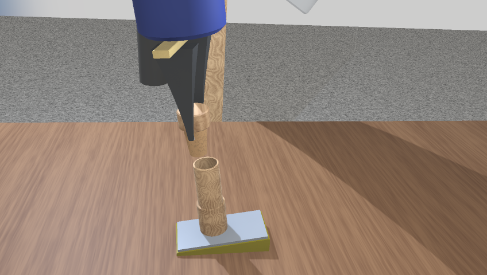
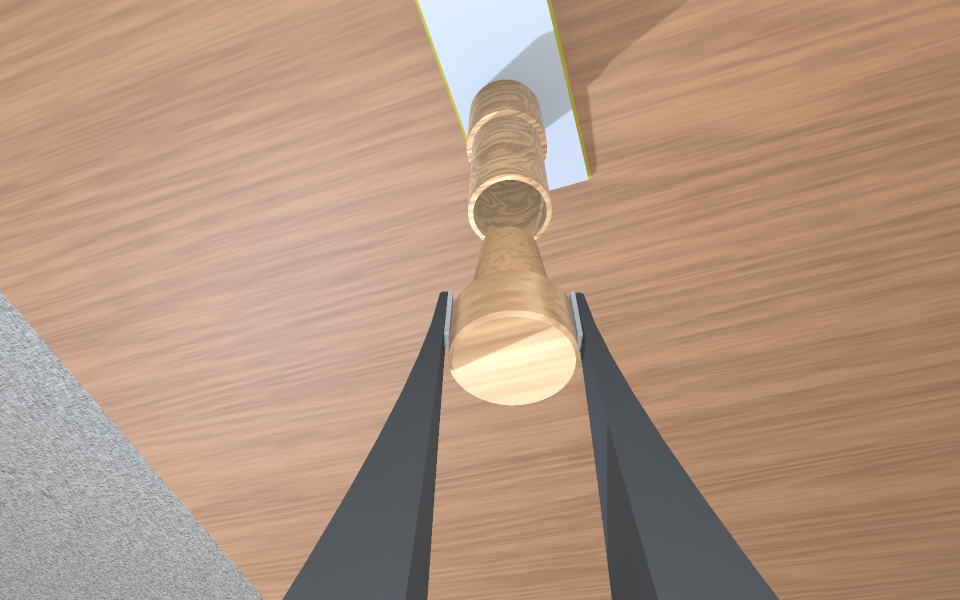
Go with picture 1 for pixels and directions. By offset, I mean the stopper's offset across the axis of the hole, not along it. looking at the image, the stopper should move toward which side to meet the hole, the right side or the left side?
the right side
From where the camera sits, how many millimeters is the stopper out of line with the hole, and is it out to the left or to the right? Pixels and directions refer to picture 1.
5.6 mm, to the left
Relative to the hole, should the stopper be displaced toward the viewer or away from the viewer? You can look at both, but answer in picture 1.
Toward the viewer
